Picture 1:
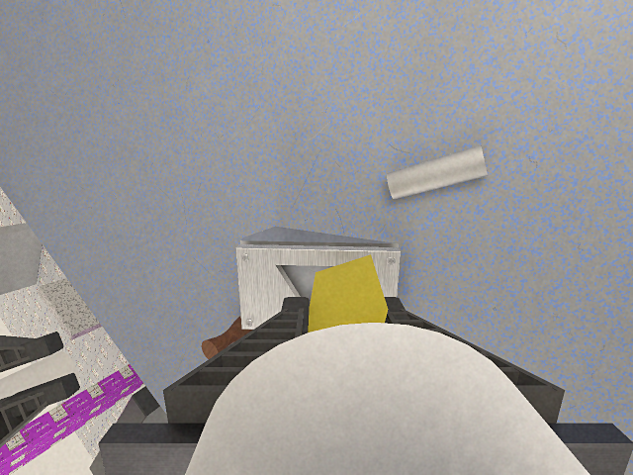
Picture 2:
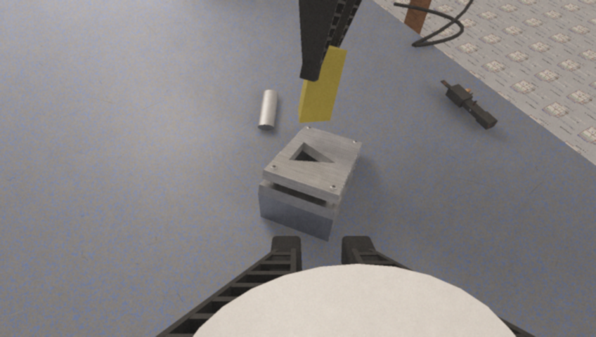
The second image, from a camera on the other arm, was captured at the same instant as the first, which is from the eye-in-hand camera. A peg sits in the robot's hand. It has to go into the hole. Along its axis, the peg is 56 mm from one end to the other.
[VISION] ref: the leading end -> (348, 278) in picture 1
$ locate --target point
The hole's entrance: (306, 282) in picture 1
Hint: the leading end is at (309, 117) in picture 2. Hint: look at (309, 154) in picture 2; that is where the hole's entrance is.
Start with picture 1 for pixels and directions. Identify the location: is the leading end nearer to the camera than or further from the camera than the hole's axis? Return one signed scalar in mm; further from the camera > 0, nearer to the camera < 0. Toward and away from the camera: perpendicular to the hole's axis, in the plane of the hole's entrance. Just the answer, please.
-13.7
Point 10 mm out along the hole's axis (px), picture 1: (304, 289)
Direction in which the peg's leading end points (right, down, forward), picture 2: [-0.18, 0.85, 0.49]
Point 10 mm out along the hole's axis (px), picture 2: (312, 143)
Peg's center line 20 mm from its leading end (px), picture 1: (349, 295)
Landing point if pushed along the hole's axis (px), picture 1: (347, 264)

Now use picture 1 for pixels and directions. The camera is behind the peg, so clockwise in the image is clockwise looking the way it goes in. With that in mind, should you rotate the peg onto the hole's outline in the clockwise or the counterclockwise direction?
Rotate it in the clockwise direction.

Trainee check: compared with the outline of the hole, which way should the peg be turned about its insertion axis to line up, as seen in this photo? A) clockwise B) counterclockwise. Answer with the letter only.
A
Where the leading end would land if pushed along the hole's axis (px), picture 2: (304, 139)

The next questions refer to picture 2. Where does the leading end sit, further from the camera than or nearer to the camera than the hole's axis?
Further

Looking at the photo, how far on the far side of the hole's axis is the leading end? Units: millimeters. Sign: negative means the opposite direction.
25.9
